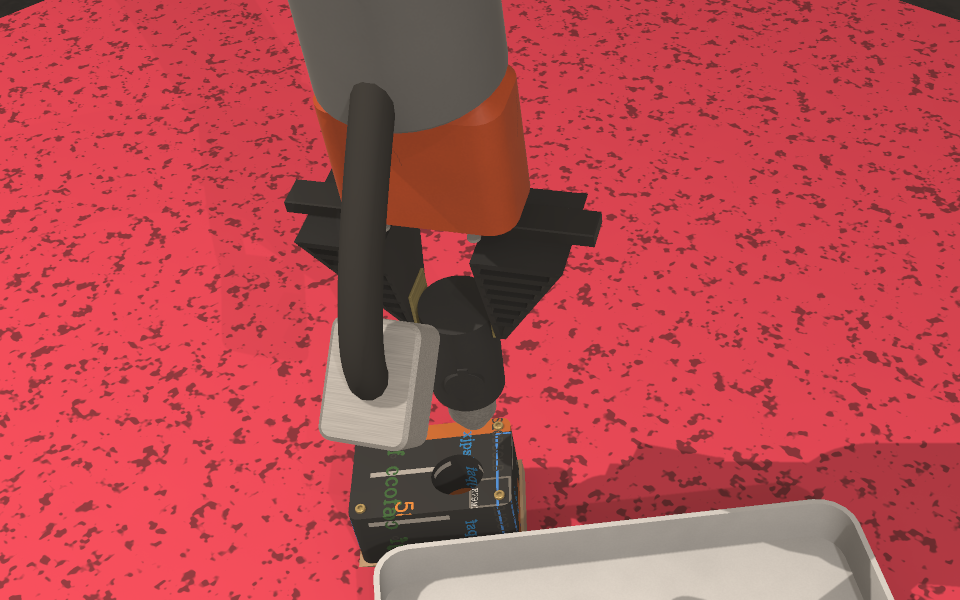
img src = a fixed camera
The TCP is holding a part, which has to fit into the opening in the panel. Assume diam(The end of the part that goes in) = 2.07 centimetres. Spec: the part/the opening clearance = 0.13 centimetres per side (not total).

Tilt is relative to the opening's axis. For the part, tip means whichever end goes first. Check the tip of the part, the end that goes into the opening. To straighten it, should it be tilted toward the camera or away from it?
Toward the camera

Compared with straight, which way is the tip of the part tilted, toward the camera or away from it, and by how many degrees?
Away from the camera, 8.4°

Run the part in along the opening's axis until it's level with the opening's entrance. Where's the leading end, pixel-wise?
(482, 455)

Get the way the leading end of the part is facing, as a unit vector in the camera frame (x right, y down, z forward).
[0.09, 0.66, 0.74]

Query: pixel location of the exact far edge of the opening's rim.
(453, 455)

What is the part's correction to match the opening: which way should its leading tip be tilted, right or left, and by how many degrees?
Right, 2.0 degrees

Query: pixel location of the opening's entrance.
(457, 474)

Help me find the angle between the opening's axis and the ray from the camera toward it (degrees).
42.6

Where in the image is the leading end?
(474, 418)

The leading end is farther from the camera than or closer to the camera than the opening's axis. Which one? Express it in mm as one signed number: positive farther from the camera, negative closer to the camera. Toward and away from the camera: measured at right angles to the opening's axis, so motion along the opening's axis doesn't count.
7.6

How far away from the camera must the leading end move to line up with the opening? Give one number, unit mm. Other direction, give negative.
-7.6
